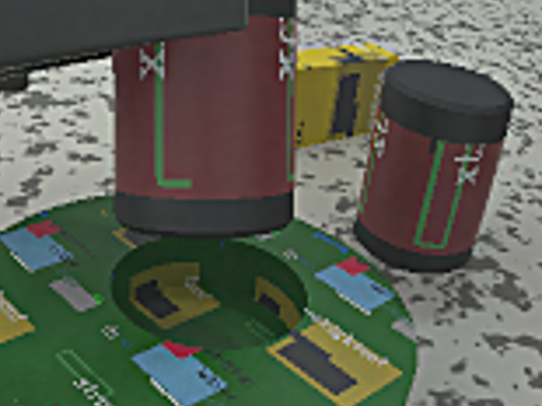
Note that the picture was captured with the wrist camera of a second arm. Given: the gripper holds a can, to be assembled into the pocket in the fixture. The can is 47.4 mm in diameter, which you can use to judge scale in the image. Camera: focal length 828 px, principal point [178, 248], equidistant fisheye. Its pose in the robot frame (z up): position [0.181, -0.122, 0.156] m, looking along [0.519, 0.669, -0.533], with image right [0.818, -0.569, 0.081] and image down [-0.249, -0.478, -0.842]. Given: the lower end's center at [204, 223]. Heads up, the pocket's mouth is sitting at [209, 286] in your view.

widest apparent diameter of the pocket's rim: 199 px
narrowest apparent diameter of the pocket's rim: 113 px
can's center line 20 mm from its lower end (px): [204, 148]
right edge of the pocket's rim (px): [307, 298]
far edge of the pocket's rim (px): [214, 235]
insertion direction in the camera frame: [-0.08, 0.84, 0.53]
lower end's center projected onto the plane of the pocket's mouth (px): [197, 282]
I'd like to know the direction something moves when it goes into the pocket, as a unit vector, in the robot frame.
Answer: [0.00, 0.00, -1.00]
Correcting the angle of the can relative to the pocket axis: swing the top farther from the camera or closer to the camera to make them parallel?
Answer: closer
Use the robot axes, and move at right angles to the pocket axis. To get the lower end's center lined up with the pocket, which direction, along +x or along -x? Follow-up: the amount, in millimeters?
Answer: 1.5 mm +x
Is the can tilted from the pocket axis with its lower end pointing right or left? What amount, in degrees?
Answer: 6 degrees right
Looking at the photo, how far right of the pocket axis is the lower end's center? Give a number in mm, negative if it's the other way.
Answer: -3.4
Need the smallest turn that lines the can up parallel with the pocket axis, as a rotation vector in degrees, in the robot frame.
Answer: [20, -8, 0]
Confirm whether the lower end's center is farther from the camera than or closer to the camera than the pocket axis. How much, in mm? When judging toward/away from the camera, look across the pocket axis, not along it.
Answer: 1.7 mm farther
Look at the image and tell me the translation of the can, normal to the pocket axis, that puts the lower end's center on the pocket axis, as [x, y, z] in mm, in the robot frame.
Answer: [1.5, -3.5, 0.0]
